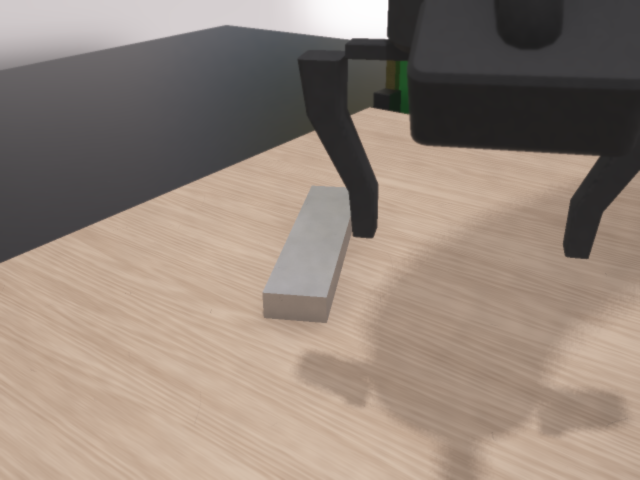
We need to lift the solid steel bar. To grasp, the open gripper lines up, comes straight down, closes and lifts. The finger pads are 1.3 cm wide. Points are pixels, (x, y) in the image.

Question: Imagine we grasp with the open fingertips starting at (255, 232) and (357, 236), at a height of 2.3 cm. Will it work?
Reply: No
